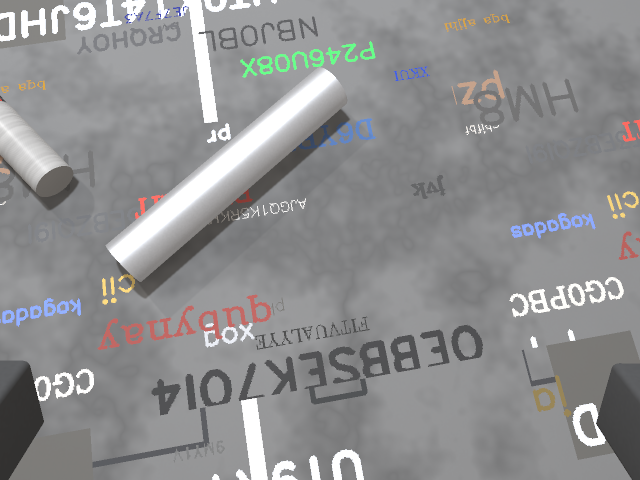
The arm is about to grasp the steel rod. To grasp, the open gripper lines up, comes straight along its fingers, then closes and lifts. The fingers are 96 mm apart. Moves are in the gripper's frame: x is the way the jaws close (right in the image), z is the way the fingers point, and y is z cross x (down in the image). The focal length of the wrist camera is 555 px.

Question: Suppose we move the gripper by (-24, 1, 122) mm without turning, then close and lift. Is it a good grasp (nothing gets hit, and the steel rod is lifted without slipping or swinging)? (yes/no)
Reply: no

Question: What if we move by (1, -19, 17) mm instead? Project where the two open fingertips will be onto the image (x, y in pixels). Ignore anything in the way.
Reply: (66, 249) and (588, 252)

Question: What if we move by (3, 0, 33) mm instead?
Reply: (118, 293) and (545, 295)

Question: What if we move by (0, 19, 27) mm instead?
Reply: (108, 379) and (528, 380)

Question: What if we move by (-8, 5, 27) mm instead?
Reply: (60, 327) and (502, 329)

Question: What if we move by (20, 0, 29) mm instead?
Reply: (191, 303) and (630, 306)
